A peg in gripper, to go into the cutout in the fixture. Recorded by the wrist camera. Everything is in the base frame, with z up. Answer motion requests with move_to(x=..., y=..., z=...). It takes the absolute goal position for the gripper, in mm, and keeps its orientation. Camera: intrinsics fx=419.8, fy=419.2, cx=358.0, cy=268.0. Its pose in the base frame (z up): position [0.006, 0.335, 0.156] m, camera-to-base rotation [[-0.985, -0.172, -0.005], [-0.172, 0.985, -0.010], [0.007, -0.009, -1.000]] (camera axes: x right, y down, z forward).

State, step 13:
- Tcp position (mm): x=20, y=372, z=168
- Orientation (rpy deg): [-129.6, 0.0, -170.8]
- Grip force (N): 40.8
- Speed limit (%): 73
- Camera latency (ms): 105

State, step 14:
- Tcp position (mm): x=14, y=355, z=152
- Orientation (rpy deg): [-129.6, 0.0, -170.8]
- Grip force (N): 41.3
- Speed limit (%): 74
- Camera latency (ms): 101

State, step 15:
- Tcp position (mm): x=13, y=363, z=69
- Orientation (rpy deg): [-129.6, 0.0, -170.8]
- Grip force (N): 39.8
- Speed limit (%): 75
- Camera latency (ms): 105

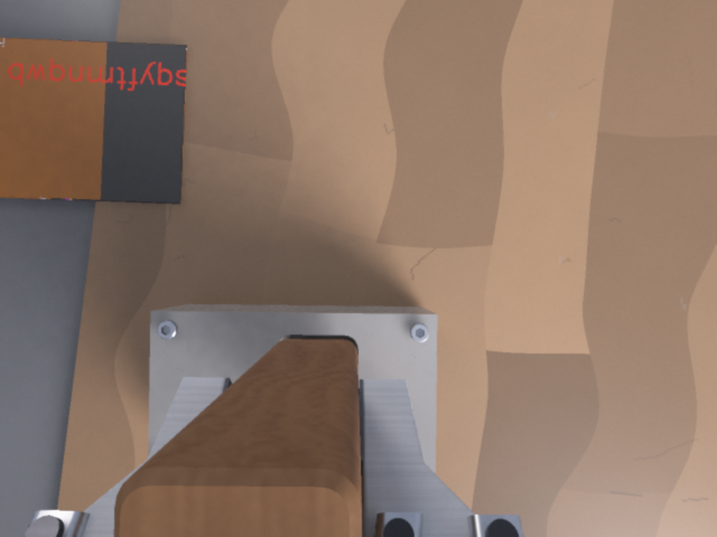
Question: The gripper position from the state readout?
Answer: x=13, y=363, z=69
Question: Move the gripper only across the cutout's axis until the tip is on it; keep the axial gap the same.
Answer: move_to(x=13, y=363, z=69)
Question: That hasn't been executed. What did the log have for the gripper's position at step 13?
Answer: x=20, y=372, z=168
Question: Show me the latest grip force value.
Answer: 39.8 N
